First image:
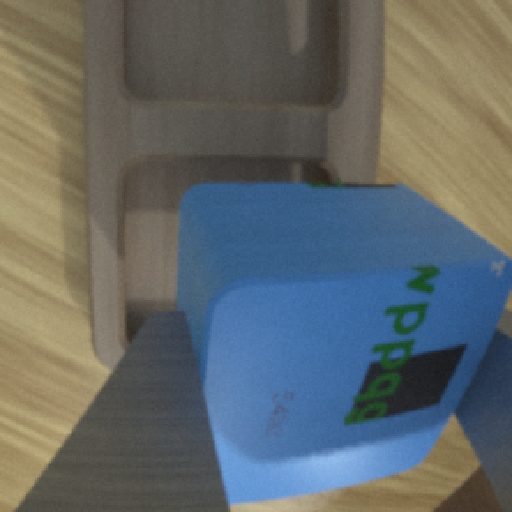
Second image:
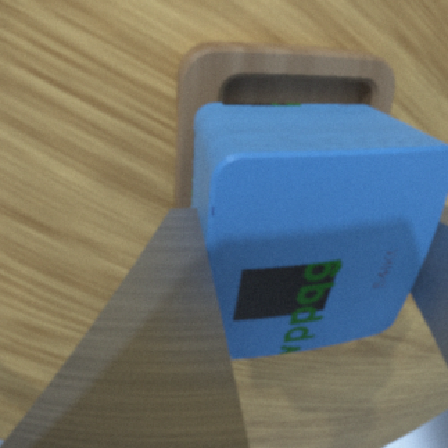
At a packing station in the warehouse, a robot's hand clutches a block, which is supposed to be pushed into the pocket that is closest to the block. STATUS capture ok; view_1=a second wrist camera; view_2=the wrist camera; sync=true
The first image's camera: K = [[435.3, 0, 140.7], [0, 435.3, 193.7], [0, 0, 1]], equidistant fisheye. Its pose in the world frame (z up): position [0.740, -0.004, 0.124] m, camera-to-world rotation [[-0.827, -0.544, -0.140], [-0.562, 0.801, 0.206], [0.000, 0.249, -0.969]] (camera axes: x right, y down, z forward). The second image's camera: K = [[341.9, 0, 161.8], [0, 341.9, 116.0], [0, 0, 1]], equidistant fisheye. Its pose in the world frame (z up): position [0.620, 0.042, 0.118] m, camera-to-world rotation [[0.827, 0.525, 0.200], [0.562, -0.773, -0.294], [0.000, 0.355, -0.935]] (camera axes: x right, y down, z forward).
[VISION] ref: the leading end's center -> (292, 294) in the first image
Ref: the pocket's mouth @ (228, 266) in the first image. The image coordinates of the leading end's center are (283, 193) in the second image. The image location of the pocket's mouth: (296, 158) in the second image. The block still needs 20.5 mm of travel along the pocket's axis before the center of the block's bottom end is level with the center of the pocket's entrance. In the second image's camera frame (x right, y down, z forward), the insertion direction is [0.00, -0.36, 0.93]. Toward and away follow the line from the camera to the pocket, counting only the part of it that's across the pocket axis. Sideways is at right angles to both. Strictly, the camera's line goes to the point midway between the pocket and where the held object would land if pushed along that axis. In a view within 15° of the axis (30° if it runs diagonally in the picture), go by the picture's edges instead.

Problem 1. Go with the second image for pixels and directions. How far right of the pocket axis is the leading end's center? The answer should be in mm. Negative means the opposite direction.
-10
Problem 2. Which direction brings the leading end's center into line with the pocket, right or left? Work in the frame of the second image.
Right
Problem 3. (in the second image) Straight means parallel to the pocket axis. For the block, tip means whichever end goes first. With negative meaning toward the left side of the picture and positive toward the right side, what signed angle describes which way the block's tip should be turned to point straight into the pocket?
+3°
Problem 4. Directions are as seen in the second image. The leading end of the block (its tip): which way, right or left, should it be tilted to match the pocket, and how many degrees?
Right, 3°
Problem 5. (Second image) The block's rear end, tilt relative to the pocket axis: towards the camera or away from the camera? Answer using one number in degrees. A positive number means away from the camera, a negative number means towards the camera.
-5
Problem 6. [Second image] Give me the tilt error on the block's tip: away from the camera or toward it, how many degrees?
Away from the camera, 5°
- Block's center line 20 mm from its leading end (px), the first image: (320, 346)
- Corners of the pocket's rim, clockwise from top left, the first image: (123, 162), (336, 165), (308, 346), (125, 353)
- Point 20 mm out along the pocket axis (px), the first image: (244, 300)
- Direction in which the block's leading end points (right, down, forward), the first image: [-0.01, -0.35, 0.94]
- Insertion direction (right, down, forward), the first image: [0.00, -0.25, 0.97]
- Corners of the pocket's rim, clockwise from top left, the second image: (224, 78), (377, 83), (344, 216), (212, 225)
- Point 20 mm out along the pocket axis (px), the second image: (317, 187)
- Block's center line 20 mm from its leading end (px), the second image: (305, 229)
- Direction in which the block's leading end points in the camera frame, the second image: [0.01, -0.26, 0.97]
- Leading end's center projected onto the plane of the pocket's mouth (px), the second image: (265, 162)
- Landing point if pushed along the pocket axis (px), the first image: (269, 261)
